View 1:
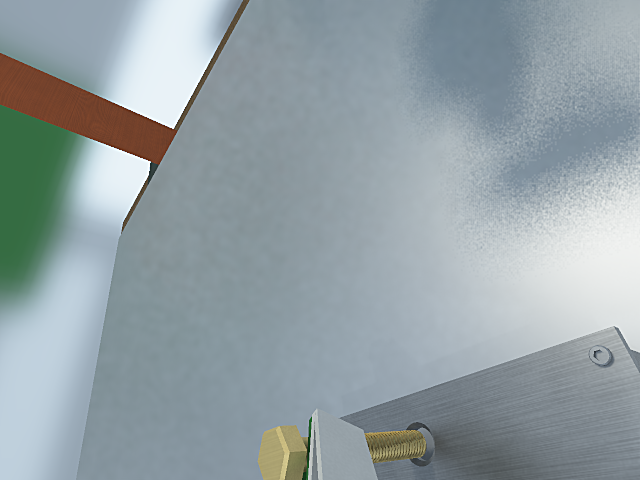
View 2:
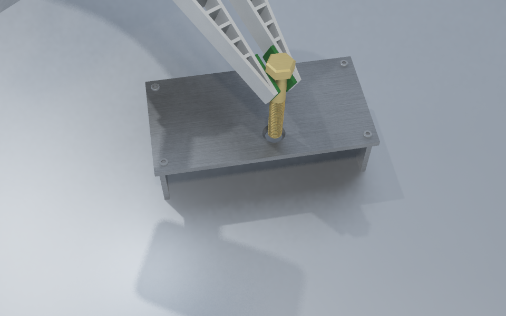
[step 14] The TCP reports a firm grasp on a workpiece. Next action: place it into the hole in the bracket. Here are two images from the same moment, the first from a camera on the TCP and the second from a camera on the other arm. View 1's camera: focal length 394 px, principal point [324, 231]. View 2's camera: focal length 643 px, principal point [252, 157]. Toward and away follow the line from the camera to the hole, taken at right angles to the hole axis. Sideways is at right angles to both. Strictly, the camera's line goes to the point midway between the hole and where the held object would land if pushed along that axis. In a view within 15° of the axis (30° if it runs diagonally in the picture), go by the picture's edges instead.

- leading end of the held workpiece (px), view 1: [417, 443]
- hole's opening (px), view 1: [418, 443]
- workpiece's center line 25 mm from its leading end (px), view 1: [359, 448]
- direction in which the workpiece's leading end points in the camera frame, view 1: [0.78, 0.25, 0.57]
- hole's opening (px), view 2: [273, 133]
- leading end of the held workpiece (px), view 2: [274, 133]
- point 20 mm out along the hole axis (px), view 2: [275, 110]
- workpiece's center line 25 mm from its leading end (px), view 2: [277, 102]
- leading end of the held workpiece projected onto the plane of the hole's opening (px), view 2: [274, 133]
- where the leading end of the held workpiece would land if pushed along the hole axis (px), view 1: [417, 443]
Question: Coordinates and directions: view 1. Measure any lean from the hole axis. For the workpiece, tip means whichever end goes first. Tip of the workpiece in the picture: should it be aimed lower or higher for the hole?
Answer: lower
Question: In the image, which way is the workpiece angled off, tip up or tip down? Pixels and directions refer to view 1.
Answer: Tip up
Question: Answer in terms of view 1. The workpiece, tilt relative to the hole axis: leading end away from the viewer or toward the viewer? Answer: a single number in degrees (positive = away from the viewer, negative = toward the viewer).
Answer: -1.3
